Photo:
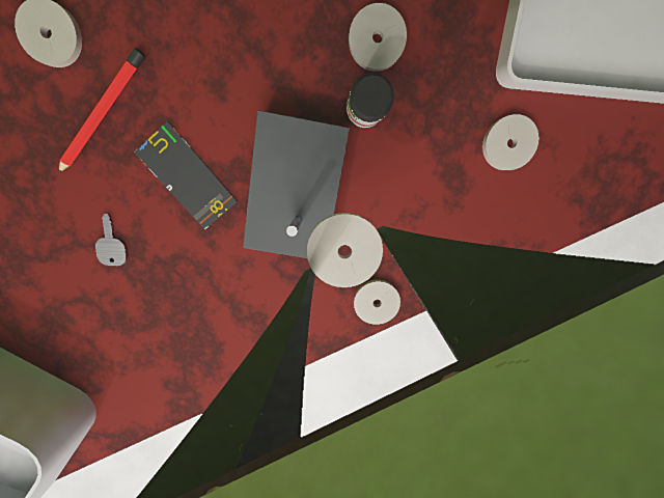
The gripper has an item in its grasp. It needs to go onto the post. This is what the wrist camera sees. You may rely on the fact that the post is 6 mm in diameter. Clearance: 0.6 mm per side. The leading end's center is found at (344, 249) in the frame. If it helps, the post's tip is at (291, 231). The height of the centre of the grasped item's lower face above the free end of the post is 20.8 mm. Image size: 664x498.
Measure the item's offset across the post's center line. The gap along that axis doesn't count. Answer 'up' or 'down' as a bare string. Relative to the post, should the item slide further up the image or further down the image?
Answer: up
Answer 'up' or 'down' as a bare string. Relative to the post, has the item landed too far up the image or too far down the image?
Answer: down
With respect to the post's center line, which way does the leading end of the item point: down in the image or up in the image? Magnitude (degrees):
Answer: 0.0°
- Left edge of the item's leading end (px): (307, 249)
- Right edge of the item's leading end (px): (380, 249)
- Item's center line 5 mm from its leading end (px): (344, 251)
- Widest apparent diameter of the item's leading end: 73 px
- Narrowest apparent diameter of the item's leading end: 70 px
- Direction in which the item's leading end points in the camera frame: [-0.02, -0.26, 0.97]
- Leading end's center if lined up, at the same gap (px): (287, 239)
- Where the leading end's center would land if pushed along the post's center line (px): (342, 240)
